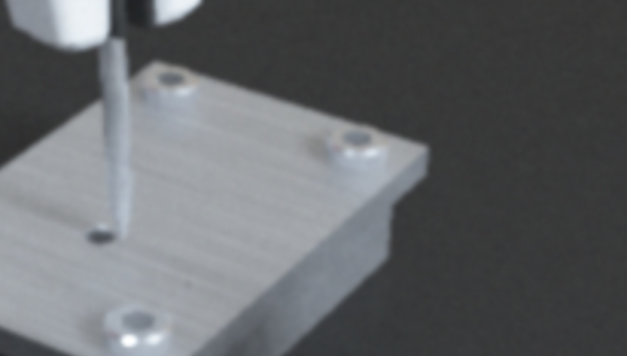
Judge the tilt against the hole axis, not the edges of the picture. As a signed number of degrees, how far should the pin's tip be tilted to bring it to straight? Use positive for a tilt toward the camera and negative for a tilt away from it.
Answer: -6°
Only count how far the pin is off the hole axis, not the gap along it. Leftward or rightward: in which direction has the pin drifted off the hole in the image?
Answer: Rightward
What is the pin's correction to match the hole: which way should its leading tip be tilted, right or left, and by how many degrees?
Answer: Left, 3 degrees
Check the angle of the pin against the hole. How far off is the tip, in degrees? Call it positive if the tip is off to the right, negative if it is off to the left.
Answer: +3°
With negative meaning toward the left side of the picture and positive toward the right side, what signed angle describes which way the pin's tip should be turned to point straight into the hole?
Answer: -3°
